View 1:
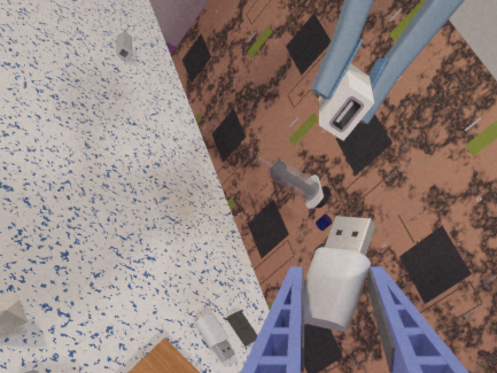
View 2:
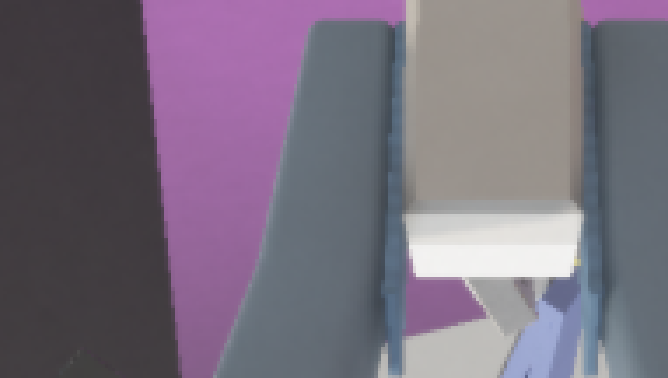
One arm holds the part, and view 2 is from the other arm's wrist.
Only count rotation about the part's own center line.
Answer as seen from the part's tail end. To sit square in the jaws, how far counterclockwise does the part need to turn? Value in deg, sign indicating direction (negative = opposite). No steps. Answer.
-28
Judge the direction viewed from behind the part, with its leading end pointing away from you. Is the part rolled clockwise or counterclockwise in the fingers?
Counterclockwise
